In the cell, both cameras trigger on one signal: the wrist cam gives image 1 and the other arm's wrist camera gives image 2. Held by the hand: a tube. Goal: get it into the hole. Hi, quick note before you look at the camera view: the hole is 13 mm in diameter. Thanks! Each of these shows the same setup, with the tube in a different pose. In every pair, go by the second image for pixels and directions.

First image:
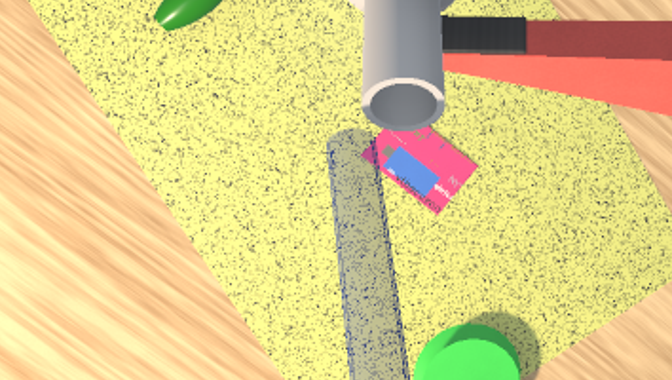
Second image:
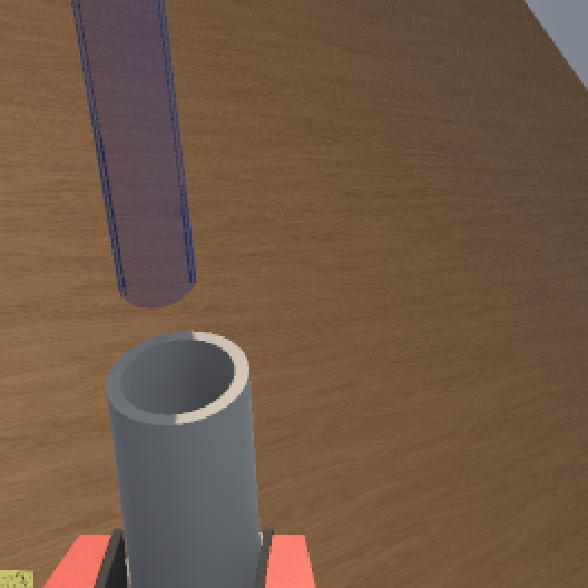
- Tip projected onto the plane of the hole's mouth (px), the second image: [161, 319]
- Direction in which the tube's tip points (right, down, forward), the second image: [0.00, 0.86, 0.51]
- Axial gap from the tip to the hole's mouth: 6 mm

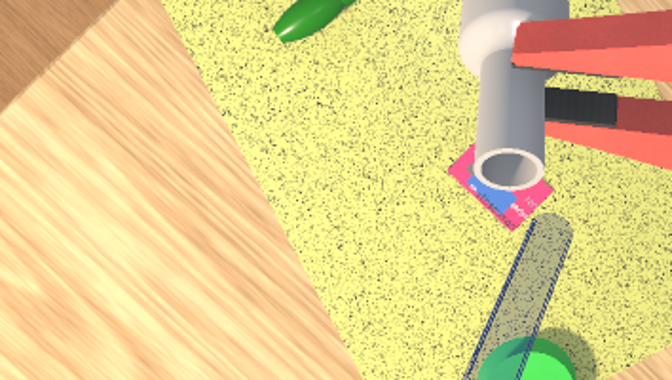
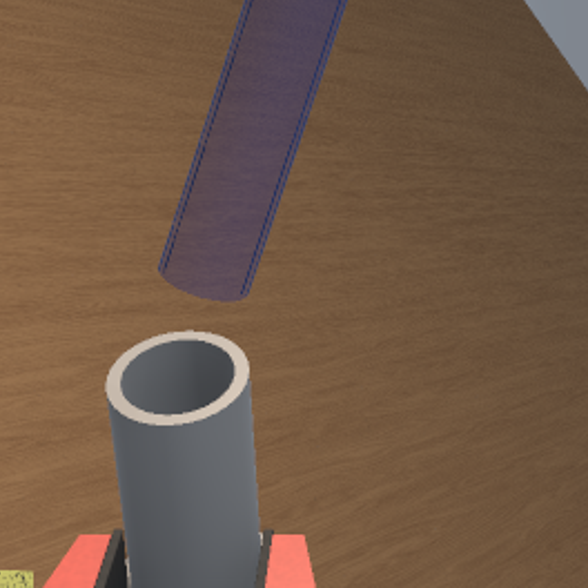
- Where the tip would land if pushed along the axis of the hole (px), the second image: [216, 435]
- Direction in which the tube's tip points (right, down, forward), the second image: [-0.32, 0.94, 0.14]
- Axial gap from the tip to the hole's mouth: 20 mm

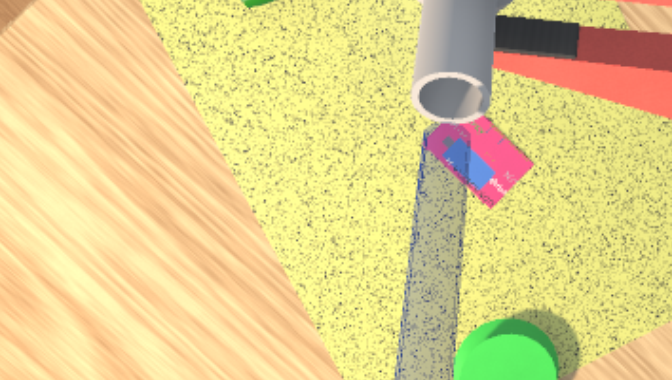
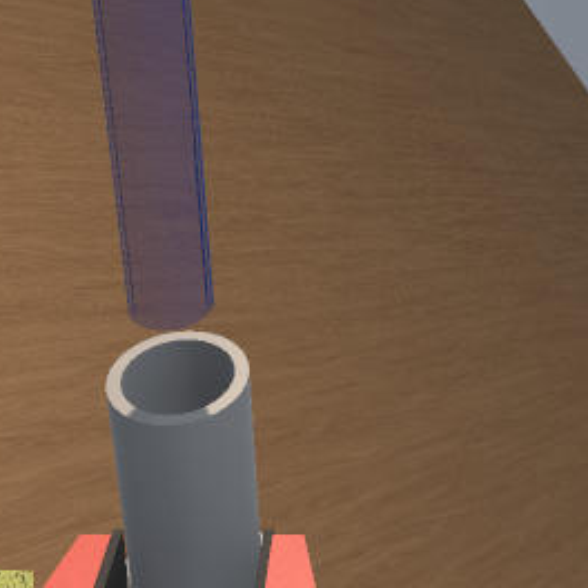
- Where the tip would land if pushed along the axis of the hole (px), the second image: [178, 375]
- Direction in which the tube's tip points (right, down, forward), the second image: [0.00, 0.92, 0.40]
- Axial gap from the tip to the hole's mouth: 10 mm

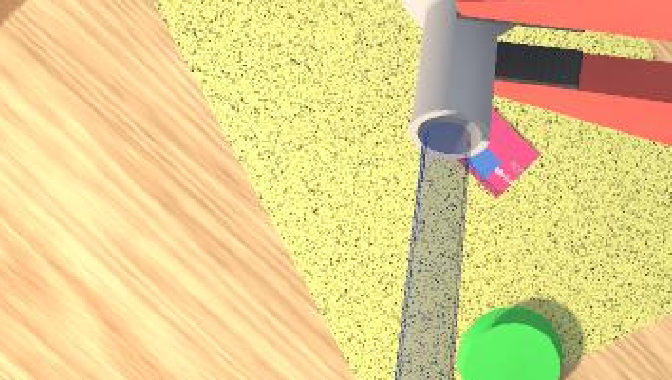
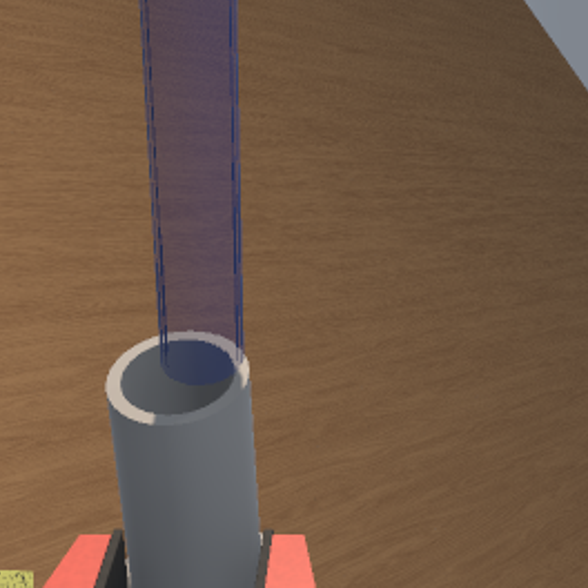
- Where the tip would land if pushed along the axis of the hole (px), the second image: [203, 374]
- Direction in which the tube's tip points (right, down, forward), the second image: [-0.04, 0.91, 0.42]
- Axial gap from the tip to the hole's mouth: 3 mm
